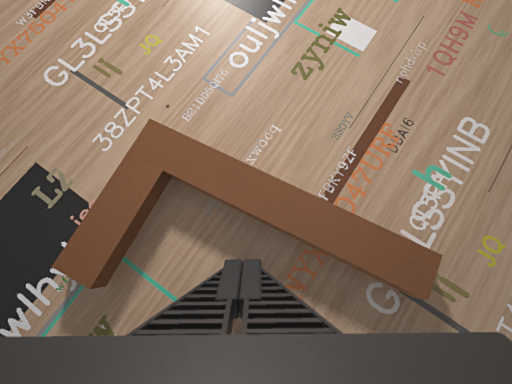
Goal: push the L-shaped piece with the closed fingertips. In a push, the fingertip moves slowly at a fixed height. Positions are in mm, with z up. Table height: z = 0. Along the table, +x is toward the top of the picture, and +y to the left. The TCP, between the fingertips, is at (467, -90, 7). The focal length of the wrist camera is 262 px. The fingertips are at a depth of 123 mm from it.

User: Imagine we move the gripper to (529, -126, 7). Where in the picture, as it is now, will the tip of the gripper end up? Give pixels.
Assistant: (312, 144)

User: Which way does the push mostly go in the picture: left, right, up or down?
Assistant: up

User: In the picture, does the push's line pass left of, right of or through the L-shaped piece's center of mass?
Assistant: Right of it

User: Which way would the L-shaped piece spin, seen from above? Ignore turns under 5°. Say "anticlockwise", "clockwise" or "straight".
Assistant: anticlockwise
